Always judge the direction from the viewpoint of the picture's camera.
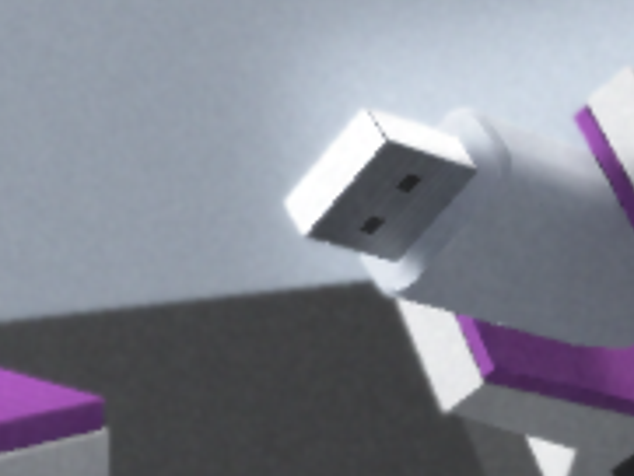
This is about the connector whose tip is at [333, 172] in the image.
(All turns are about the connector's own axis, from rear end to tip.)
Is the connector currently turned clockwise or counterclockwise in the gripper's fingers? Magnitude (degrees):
9° counterclockwise
